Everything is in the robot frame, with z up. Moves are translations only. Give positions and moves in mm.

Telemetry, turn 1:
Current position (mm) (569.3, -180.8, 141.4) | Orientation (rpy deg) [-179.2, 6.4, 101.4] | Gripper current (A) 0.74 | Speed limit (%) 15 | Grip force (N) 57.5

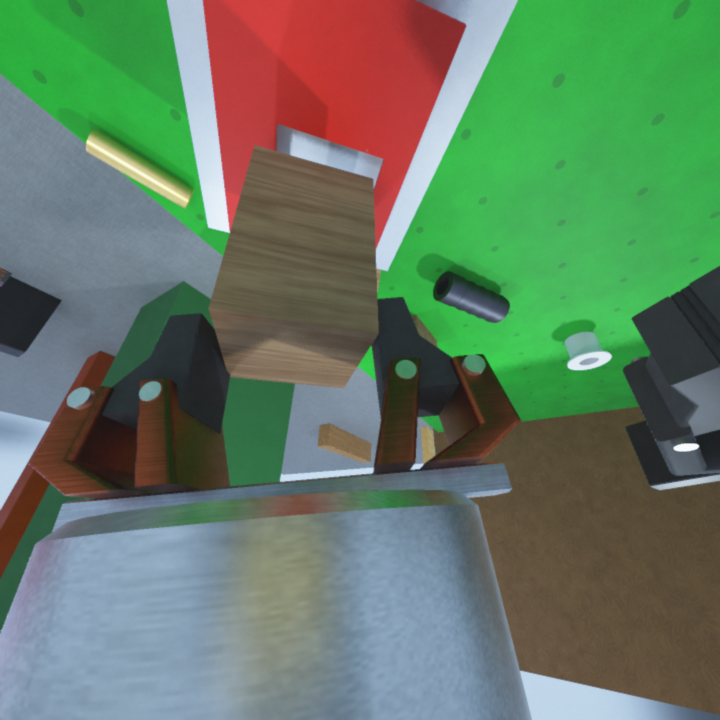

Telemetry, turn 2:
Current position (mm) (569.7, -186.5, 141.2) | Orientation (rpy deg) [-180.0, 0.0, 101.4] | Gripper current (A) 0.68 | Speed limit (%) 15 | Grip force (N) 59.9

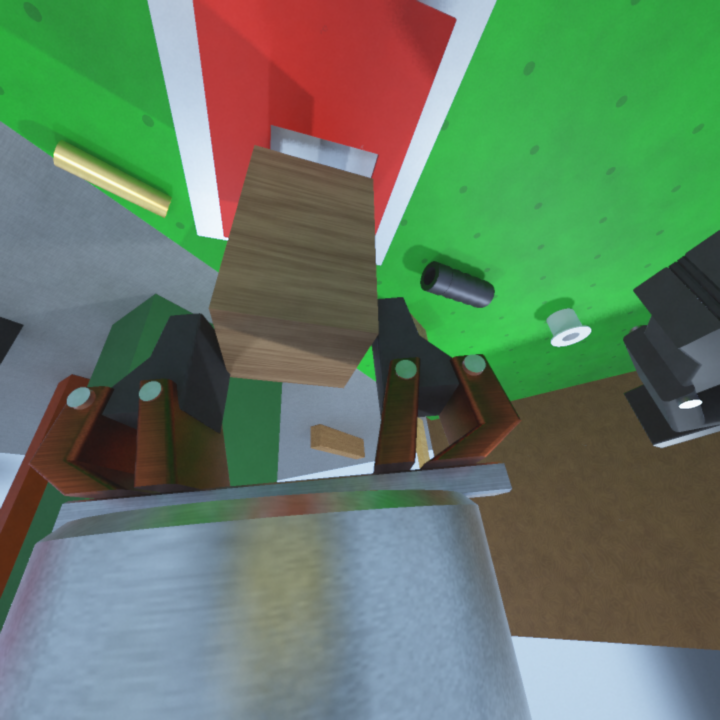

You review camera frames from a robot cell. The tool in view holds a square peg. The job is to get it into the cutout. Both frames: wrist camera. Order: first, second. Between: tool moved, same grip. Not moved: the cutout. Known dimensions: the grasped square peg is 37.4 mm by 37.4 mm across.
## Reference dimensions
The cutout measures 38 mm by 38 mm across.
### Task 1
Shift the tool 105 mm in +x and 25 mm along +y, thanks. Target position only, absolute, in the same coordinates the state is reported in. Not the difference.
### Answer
(674.7, -161.5, 141.2)
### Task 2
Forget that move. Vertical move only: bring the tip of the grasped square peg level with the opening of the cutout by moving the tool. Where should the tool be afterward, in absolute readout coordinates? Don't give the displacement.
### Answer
(569.7, -186.5, 126.1)
